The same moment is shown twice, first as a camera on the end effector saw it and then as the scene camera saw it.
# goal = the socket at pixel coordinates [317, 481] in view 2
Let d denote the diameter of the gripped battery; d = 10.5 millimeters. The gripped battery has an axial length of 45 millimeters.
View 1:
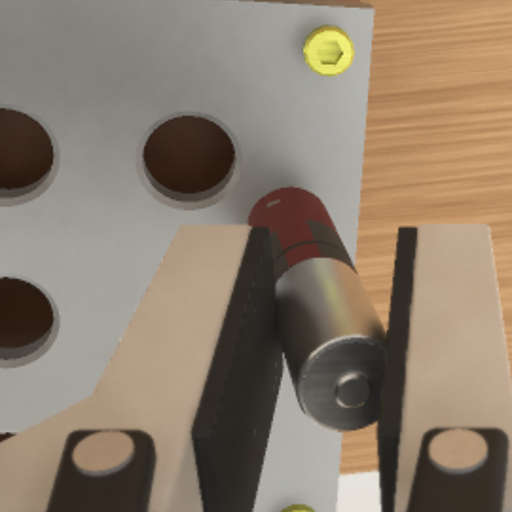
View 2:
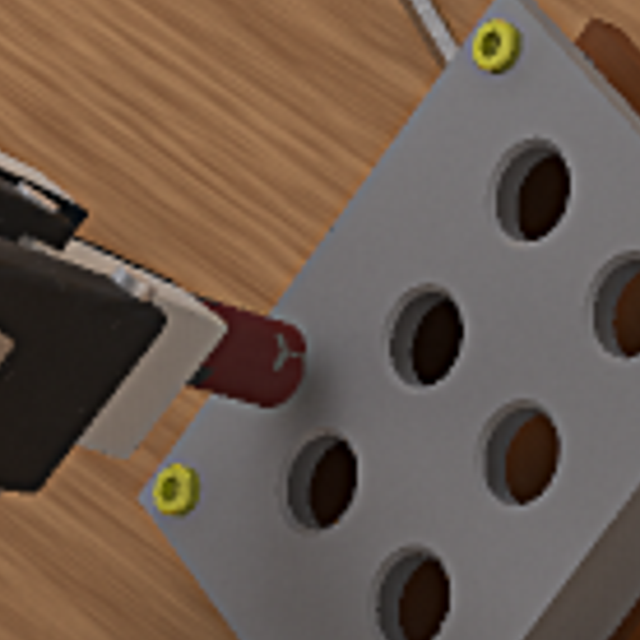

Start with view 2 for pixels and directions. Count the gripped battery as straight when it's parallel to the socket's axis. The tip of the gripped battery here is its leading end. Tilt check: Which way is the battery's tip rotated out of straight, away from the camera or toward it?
The tip is rotated 3° toward the camera.
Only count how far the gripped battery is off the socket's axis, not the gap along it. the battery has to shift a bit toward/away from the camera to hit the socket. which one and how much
toward, 7.2 mm
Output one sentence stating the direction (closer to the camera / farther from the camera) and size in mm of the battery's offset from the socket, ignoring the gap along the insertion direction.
The battery is 7.2 mm farther from the camera.
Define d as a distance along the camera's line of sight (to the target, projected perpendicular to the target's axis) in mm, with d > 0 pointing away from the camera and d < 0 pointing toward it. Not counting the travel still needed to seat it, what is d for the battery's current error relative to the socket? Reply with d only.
7.2
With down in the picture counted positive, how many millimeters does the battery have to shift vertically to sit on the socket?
12.3 mm
